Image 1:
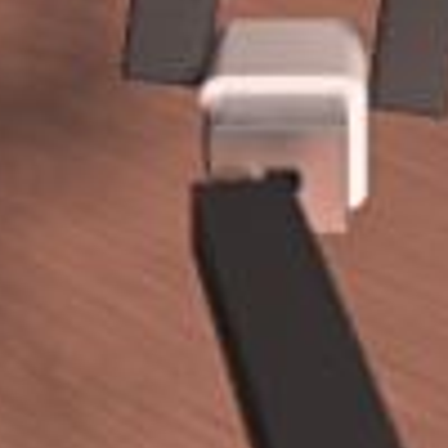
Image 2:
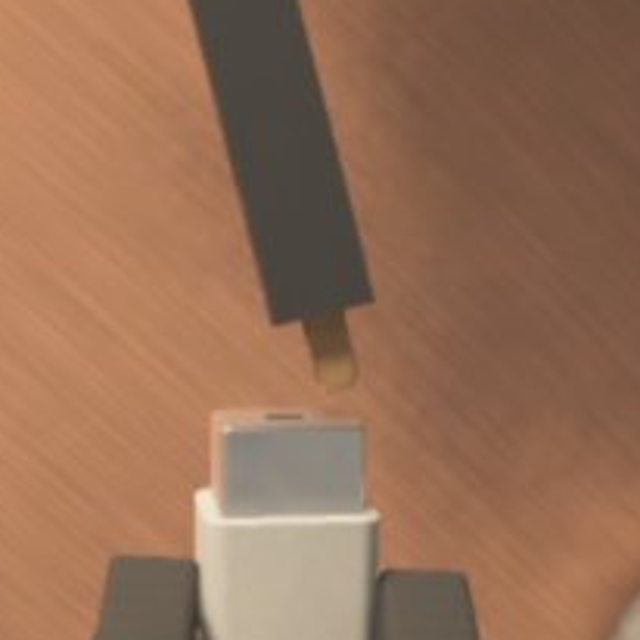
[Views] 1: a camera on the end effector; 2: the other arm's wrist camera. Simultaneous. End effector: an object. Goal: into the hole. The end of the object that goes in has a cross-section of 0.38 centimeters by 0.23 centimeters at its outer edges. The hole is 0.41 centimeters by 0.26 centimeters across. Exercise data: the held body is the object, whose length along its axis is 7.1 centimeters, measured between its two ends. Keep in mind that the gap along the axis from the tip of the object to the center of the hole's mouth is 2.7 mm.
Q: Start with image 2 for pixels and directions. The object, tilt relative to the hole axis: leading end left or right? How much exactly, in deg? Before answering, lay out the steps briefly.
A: Leading end at (340, 390)
30 mm back along its center line: (258, 67)
If it were straight, that would be at (344, 55)
The difference has a component of 85.9 px left
At about 11.4 px/mm, that's 85.9 / 11.4 = 7.5 mm
Its tail end leans asin(7.5 / 30) = 14° that way, so its leading end points right
Answer: Right, 14 degrees

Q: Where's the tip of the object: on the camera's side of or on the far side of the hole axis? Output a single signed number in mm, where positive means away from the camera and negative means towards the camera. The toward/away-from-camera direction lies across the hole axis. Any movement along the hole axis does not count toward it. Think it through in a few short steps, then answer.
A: Image 2: leading end at (340, 390), hole at (285, 416)
Image 1: leading end at (225, 172), hole at (279, 181)
Let g be the gap along the axis, d the offset away from image 2's camera, and s the offset to the right in image 2
s ≈ 5.0 mm
In image 2 it looks 2.4 mm out along the axis: 0.99 g + 0.15 d = 2.4
In image 1 it looks -0.3 mm out along the axis: 0.44 g + 0.9 d - 0.04 s = -0.3
Solving: g = 2.6 mm, d = -1.4 mm
Answer: -1.4

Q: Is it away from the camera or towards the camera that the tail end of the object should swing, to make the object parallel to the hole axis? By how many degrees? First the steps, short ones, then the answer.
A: If it were straight, the object would be seen about 83° from end-on
It's seen about 84° from end-on
Its tail end leans 84 - 83 = 1° away from the camera, so its leading end points towards the camera
Answer: Towards, 1 degree

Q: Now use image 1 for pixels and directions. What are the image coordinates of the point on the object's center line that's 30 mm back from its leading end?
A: (292, 361)

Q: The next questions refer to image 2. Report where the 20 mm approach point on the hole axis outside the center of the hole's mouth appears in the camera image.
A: (287, 196)

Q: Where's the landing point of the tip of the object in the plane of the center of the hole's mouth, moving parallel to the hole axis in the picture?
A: (340, 420)

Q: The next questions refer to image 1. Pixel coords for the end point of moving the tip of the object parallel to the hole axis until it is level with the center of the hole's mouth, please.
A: (228, 160)
